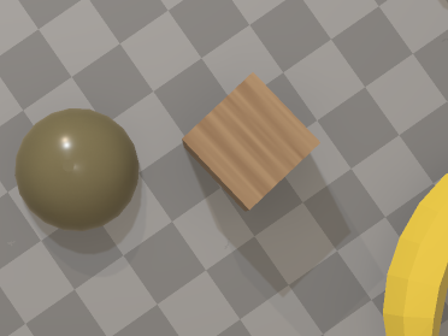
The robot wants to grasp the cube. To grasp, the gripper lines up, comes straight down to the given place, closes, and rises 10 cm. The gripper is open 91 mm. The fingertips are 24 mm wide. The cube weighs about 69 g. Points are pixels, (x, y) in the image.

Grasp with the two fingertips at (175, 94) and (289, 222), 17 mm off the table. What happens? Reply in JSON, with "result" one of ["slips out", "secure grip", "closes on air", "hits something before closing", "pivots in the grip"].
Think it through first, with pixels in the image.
Way in: clear.
The fingers overlap it by 32 mm from their tips.
Width at the pads: 50 mm
Once gripped, the pads press on it about 10° from head-on.
Weight: about 69 g
Center of mass: (248, 145), 11 mm horizontally from the middle of where it's gripped
The pads can hold that.
Answer: {"result": "secure grip"}
